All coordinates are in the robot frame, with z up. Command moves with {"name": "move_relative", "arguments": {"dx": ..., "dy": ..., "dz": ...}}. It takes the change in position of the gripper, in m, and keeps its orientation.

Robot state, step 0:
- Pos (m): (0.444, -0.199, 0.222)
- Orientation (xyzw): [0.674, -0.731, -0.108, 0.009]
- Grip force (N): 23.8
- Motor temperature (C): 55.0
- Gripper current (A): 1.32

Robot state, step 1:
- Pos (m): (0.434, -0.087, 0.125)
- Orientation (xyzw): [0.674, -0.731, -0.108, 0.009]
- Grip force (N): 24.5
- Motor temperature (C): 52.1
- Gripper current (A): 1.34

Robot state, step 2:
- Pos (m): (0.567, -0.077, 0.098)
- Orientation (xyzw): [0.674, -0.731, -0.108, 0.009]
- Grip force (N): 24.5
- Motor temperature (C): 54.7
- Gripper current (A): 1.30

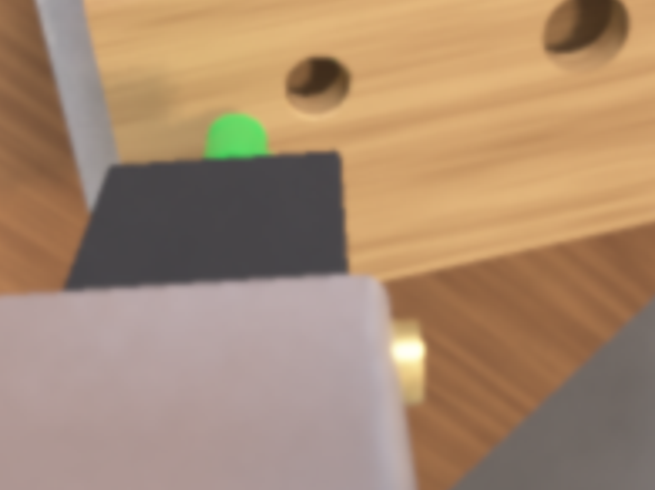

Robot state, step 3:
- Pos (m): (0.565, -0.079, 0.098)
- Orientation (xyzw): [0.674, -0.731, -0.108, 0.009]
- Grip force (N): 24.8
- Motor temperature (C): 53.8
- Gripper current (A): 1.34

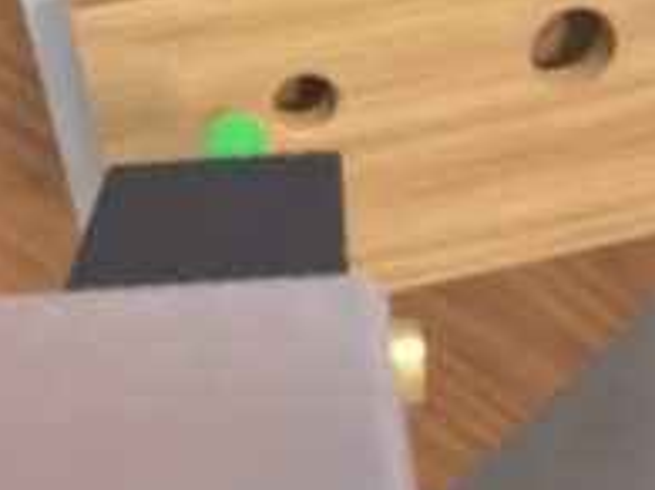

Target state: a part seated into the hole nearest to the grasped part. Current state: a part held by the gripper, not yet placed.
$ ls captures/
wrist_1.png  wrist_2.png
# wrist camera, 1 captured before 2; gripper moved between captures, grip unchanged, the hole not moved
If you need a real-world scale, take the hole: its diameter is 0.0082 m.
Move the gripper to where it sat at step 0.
{"name": "move_relative", "arguments": {"dx": -0.121, "dy": -0.120, "dz": 0.124}}
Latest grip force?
24.8 N
